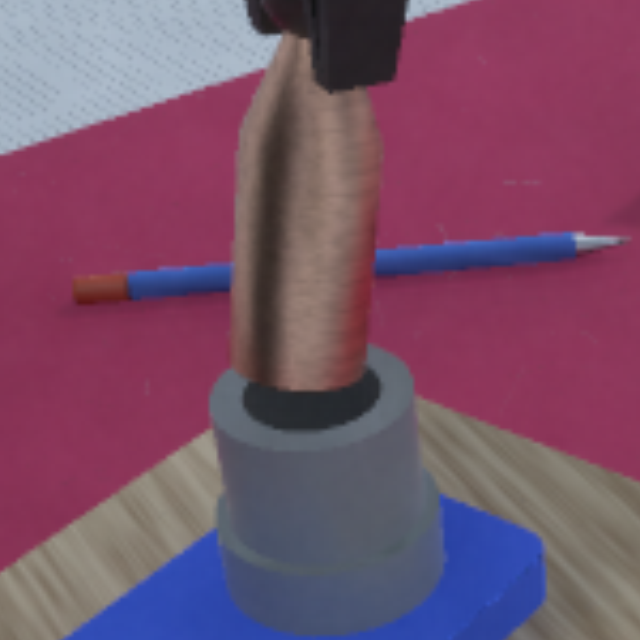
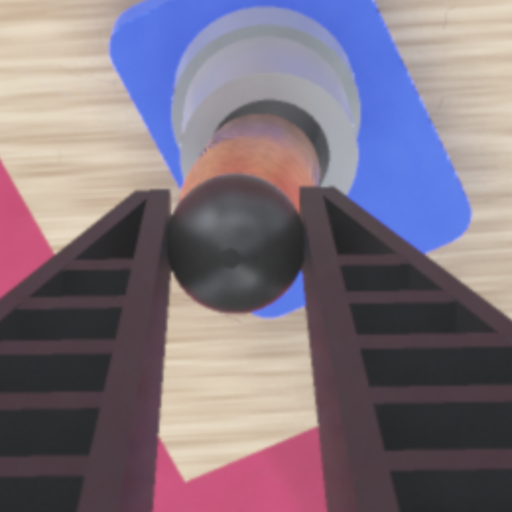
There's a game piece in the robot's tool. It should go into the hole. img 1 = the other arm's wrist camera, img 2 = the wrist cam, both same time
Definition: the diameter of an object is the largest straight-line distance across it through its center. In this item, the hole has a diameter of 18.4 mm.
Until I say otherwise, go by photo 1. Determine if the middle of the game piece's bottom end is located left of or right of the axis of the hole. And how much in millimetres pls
left, 1 mm

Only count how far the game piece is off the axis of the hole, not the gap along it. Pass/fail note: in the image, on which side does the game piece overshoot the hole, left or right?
Left
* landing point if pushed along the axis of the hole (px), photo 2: (259, 163)
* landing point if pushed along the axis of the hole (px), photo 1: (300, 389)

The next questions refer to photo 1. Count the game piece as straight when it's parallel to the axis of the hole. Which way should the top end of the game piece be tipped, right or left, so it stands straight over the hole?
It should be tipped left.
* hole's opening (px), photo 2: (269, 156)
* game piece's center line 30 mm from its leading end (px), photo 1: (311, 141)

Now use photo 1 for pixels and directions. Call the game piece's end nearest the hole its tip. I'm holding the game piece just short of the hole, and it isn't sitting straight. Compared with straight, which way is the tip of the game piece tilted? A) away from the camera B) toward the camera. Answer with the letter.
B
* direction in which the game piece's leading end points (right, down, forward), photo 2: [0.09, -0.07, 0.99]
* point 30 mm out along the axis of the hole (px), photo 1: (283, 185)
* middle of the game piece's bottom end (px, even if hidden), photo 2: (260, 172)

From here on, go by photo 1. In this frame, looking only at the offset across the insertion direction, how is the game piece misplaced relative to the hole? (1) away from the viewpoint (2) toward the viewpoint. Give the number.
1

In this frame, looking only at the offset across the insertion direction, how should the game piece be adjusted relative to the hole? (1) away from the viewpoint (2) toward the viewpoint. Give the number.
2
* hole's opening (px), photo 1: (311, 392)
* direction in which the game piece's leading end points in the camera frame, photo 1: [-0.14, 0.87, 0.47]
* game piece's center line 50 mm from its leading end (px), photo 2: (235, 243)
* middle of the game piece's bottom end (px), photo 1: (296, 366)

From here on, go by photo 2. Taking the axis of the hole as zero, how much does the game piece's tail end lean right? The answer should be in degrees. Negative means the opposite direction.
-4
